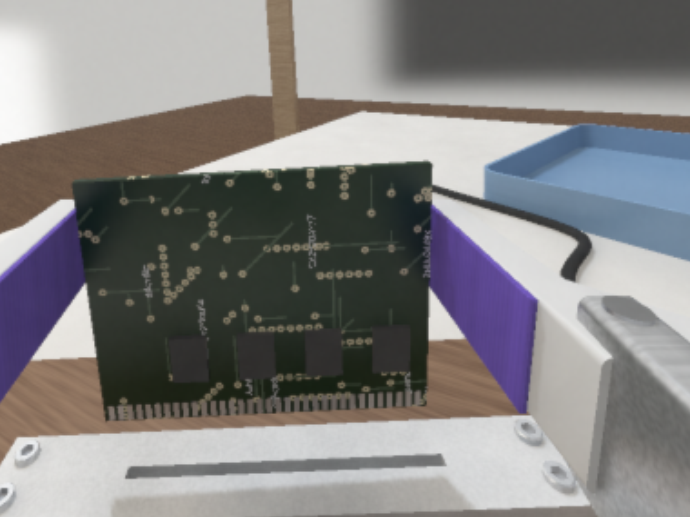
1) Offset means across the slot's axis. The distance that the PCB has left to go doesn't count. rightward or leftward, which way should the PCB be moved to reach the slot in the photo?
rightward
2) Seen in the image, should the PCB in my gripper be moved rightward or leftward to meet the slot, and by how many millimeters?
Rightward, 3.0 mm
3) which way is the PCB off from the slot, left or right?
left
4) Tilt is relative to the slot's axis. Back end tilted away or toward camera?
toward
